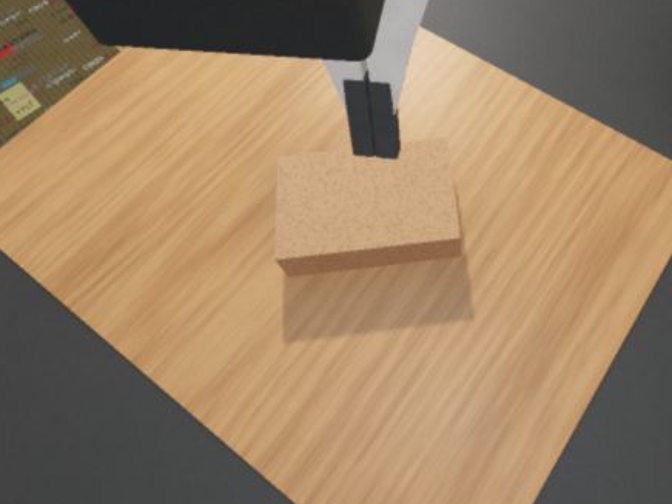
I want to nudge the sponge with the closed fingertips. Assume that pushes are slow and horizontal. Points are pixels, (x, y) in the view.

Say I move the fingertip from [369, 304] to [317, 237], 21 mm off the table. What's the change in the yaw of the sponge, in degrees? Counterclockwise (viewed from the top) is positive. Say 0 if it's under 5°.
-21
